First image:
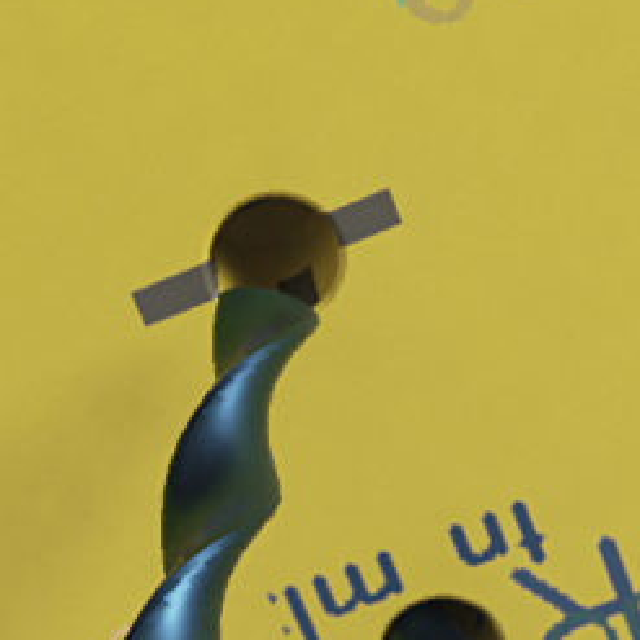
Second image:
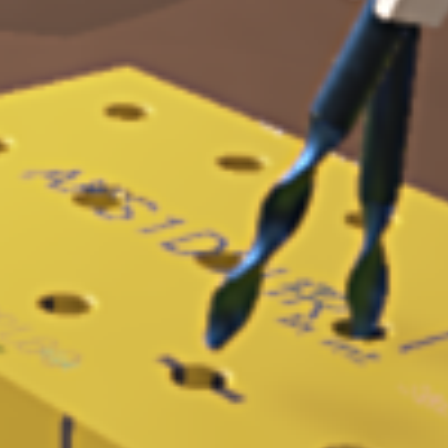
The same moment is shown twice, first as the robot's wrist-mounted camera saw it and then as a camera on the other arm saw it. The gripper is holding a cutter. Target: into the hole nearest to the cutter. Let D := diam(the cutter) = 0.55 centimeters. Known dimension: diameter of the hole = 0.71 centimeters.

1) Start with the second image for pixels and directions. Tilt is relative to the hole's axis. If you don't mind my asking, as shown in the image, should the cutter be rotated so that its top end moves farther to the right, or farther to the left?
Its top end should move 20.2° farther to the left.
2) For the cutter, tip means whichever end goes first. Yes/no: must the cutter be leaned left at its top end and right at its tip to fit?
yes
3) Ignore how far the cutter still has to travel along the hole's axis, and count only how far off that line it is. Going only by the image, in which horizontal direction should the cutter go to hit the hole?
Leftward
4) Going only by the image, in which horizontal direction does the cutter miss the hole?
Rightward
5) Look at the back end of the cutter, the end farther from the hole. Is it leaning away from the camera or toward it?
Toward it
